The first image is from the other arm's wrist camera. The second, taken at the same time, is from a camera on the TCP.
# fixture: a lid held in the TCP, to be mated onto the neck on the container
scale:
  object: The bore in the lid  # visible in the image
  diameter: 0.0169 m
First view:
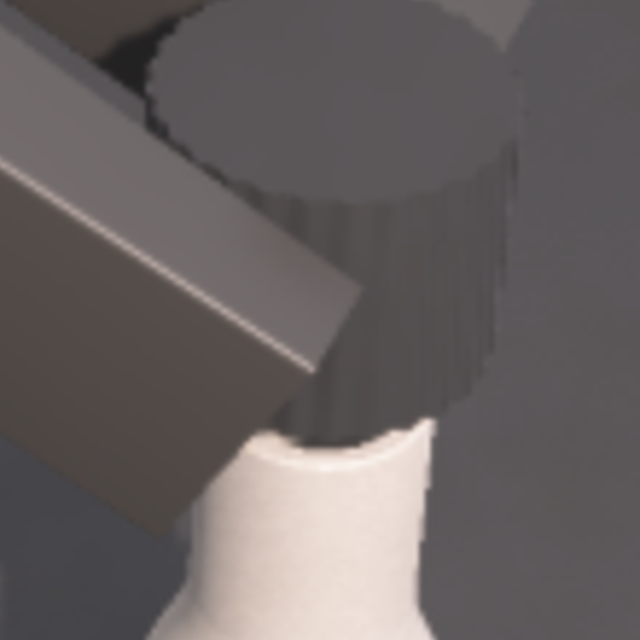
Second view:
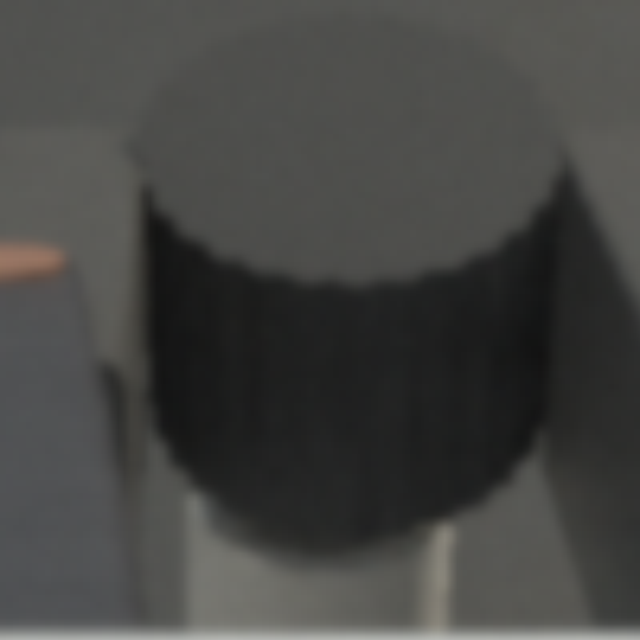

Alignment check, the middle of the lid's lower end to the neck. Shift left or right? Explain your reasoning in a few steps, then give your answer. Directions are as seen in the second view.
Leading end at (347, 398), neck at (321, 478)
Gap along the axis ≈ 6.5 mm
Pushed straight on, it lands at (344, 478)
Its miss has a component of 23.3 px right
Scale that way ≈ 17.11 px/mm
Offset = 23.3 / 17.11 = 1.4 mm
Final answer: Left
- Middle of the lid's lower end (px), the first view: (314, 322)
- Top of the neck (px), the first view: (317, 384)
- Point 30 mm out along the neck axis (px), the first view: (345, 18)
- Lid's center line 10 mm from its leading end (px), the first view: (325, 201)
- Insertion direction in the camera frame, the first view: [0.04, 0.76, 0.65]
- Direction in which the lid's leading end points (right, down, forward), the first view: [0.03, 0.78, 0.63]
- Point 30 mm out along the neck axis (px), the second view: (335, 72)
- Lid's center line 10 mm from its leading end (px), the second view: (348, 267)
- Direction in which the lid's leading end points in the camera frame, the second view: [0.02, 0.73, 0.69]
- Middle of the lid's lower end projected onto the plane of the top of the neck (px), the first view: (308, 396)
